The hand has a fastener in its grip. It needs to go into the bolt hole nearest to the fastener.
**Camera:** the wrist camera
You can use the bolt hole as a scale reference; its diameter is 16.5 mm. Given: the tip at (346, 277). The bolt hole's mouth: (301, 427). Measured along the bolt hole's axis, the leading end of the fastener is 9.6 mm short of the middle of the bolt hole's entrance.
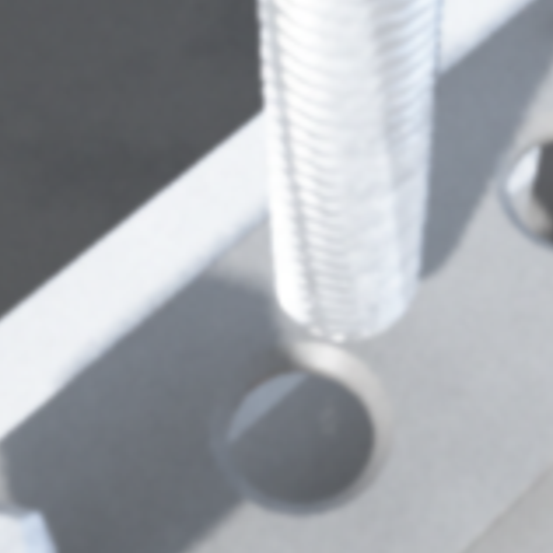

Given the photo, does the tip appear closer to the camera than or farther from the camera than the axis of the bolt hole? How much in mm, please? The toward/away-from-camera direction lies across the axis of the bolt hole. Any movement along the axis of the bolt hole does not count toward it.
farther, 13.8 mm
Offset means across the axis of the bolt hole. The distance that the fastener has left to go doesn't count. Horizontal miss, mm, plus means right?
5.0 mm
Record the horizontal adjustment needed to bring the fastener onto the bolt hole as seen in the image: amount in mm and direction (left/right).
5.0 mm left
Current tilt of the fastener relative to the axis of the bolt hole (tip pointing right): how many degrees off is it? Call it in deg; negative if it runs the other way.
0
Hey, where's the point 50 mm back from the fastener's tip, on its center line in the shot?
(352, 24)
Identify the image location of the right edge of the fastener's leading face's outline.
(412, 277)
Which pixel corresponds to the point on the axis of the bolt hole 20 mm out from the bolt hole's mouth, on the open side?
(299, 355)
